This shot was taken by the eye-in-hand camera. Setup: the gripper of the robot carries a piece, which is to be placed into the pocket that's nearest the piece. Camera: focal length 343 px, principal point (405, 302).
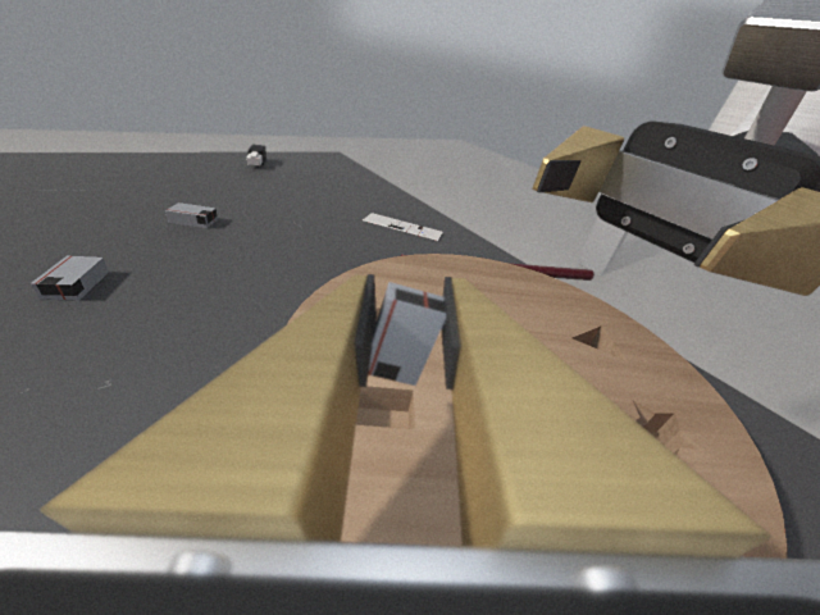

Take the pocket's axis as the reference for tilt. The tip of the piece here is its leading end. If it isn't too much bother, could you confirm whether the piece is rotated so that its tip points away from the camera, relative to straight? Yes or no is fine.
No
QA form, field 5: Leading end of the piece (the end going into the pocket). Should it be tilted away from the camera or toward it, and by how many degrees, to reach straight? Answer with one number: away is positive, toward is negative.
5°
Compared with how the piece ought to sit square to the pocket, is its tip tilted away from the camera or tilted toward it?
Toward it
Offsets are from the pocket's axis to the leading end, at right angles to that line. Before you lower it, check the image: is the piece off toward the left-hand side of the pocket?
No
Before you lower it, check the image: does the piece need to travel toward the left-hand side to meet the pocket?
Yes
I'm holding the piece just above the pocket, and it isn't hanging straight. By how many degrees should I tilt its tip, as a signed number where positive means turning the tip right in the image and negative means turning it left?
9°
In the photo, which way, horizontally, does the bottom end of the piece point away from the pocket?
Left
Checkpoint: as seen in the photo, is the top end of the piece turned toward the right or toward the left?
right
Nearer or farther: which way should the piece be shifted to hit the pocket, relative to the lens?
Farther
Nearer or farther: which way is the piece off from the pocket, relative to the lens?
Nearer
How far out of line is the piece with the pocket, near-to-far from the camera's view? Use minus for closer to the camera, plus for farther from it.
-3.9 mm
